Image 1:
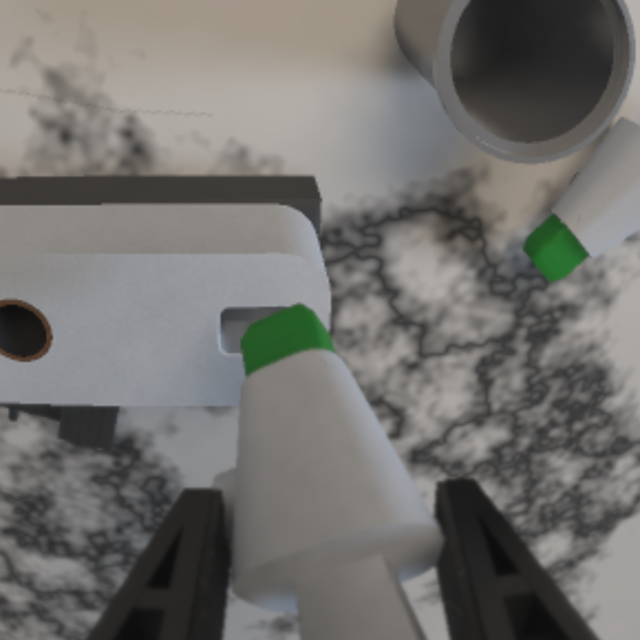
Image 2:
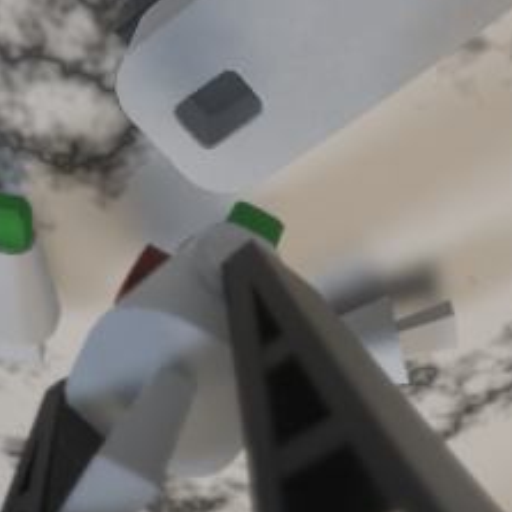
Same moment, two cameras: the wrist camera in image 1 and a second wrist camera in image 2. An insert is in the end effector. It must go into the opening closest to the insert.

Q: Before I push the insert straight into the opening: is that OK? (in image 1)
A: Not yet. Swing the insert's back end 5° to the left and 14° nearer to the camera, pivoting on its tip. Twist it 28° clockwise, as seen from its back end. Shift the insert 4 mm to the left and 11 mm further from the camera. Then guide it straight in.
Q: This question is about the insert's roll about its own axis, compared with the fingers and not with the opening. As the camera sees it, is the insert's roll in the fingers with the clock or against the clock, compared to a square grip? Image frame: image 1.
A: against the clock
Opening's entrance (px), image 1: (256, 331)
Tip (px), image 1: (282, 325)
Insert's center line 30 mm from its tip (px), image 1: (334, 537)
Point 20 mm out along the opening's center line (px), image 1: (263, 415)
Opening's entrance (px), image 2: (218, 110)
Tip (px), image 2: (250, 231)
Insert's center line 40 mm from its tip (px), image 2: (139, 443)
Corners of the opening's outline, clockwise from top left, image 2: (170, 110), (231, 66), (268, 108), (206, 150)
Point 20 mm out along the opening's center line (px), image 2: (211, 185)
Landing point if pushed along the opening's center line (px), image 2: (250, 170)
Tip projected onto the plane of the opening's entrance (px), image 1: (275, 269)
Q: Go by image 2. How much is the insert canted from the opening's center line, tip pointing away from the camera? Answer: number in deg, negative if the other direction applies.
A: 7
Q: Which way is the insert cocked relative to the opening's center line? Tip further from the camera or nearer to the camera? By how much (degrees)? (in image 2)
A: Further, 7°
